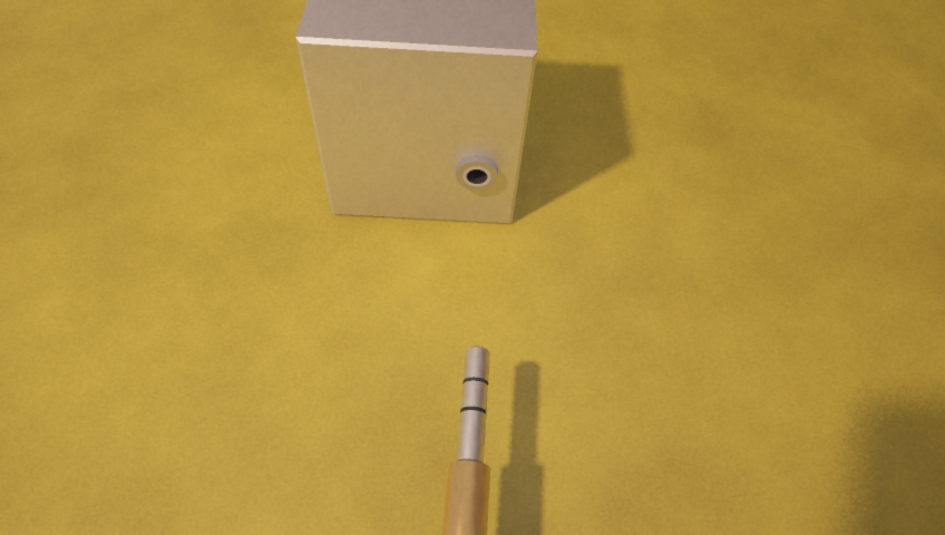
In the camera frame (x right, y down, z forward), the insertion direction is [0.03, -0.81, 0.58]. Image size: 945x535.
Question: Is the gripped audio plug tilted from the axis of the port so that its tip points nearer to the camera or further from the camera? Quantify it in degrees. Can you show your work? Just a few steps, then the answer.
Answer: If it were straight, the gripped audio plug would be seen about 62° from end-on
It's seen about 64° from end-on
Its tail end leans 64 - 62 = 2° further from the camera, so its tip points nearer to the camera
Answer: nearer, 2 degrees

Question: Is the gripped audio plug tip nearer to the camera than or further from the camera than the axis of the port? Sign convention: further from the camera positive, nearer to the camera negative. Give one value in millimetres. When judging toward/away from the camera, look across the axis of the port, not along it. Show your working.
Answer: Tip at (478, 349), port at (476, 176)
Gap along the axis ≈ 60.5 mm
Pushed straight in, it lands at (483, 177)
Its miss has a component of 0.4 px further from the camera
Scale that way ≈ 2.24 px/mm
Offset = 0.4 / 2.24 = 0.2 mm
Answer: 0.2

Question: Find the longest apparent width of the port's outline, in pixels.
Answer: 21 px

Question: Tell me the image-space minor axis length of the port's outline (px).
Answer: 15 px

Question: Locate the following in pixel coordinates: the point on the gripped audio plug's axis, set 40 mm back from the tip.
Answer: (466, 512)

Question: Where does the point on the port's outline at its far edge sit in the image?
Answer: (476, 184)

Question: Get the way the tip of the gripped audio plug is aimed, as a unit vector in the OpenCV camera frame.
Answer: [0.07, -0.83, 0.55]

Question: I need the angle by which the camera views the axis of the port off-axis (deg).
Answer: 46 degrees

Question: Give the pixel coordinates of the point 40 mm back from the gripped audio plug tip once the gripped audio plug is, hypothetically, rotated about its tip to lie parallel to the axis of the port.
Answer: (473, 510)

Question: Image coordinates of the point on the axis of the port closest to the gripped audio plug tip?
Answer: (470, 348)
